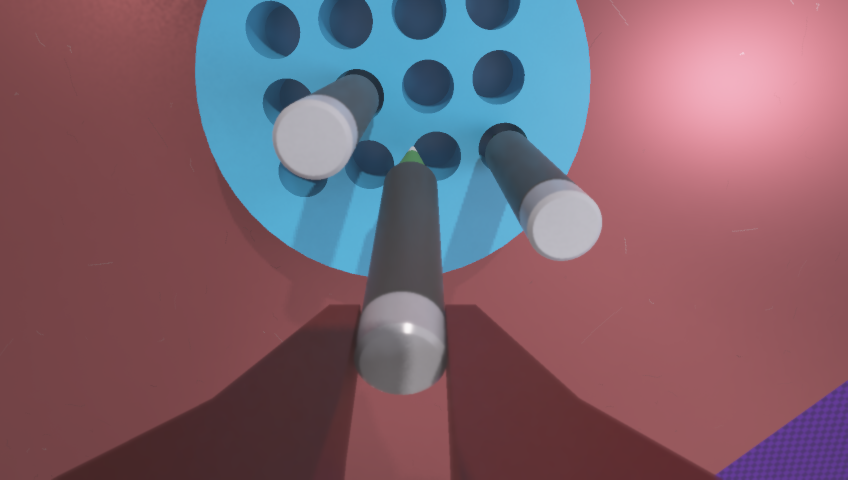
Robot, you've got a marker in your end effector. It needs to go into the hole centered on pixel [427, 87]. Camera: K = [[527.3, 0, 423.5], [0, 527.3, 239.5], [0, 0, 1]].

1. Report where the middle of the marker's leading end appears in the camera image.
[412, 148]
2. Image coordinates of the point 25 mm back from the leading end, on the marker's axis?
[411, 176]
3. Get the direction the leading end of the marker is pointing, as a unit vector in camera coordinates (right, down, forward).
[0.00, -0.48, 0.88]
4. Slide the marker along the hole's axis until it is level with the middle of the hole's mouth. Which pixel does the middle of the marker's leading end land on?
[412, 145]
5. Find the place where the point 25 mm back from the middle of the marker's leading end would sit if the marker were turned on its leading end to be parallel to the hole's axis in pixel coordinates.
[411, 165]
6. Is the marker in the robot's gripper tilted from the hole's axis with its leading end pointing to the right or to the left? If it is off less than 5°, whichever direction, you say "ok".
ok
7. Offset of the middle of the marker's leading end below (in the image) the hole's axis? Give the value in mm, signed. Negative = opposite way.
19.4
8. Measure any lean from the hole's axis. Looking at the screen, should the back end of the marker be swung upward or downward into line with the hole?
upward
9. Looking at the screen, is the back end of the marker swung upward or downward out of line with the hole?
downward
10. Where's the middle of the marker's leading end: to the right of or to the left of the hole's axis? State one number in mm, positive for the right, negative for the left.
-5.2
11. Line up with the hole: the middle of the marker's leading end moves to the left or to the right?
Right
